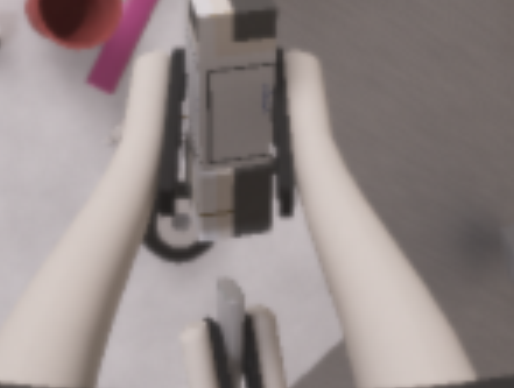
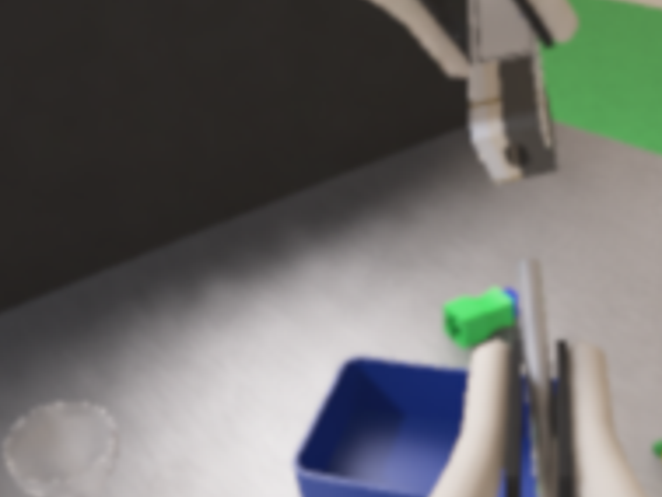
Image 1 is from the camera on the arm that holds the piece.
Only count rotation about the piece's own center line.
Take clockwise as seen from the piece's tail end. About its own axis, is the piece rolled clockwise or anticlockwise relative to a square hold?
anticlockwise
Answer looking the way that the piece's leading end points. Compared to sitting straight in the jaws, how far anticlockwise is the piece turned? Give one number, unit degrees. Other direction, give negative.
11
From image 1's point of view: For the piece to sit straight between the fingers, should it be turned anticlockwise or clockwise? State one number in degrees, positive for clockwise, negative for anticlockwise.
11
